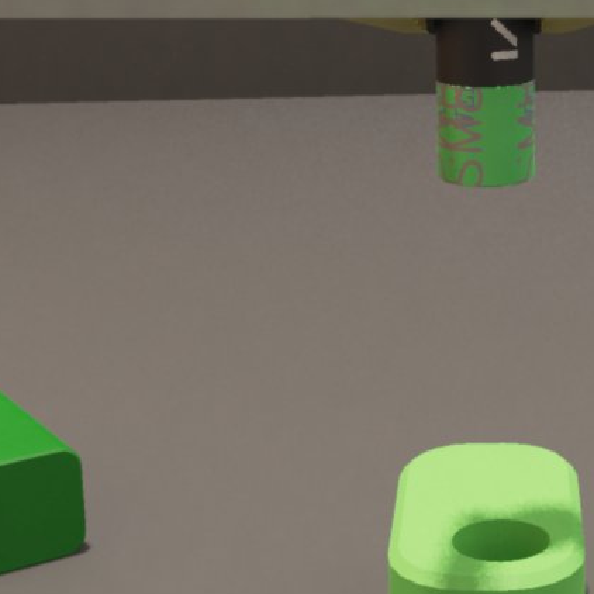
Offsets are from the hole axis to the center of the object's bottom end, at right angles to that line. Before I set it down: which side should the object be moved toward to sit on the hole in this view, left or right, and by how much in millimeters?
Right, 1.8 millimeters

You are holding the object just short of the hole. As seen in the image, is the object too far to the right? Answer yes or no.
No

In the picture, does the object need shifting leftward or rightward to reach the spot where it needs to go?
It needs shifting rightward.

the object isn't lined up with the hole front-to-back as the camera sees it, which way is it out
forward, toward the camera

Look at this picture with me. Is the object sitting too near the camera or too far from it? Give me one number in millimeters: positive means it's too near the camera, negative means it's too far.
+1.9 mm

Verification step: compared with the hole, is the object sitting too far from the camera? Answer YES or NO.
NO
